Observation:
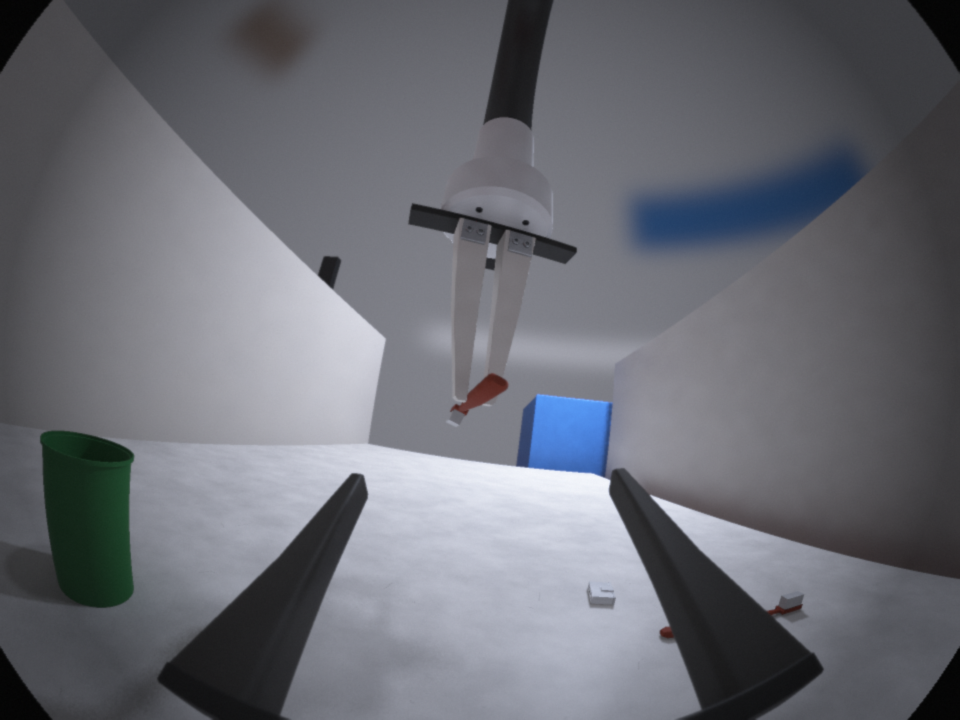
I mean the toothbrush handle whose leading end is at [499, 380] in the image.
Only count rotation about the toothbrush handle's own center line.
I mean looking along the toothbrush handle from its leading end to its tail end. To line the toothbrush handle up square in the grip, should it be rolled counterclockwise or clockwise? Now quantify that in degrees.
counterclockwise, 19.3 deg
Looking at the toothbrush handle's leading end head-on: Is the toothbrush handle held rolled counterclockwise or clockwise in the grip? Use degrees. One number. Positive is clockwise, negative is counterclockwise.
19.3
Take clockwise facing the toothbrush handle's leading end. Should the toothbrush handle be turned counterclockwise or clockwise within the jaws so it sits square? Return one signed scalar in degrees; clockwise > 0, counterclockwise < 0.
-19.3
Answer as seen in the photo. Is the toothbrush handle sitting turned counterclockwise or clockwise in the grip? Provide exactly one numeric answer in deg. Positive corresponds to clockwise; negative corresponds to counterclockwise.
19.3
